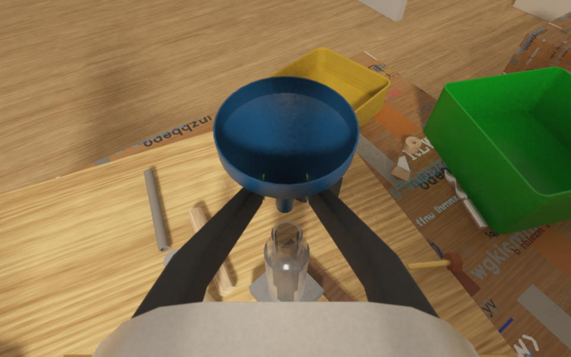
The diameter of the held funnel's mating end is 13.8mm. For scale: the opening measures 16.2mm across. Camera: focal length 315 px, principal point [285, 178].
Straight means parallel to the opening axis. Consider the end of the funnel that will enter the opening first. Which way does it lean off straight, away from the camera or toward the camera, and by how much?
Away from the camera, 4°
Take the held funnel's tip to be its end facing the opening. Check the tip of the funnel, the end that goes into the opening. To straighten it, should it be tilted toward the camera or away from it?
Toward the camera
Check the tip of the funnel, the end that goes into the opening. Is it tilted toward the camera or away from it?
Away from it
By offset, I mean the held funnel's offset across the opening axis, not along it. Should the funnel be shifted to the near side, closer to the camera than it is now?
Yes
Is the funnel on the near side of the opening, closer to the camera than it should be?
No
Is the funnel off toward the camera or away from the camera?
away from the camera
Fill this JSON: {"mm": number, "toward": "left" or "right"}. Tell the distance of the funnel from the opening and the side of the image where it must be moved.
{"mm": 2, "toward": "right"}
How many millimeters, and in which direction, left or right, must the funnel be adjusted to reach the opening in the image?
2 mm, right
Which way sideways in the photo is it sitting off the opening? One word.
left
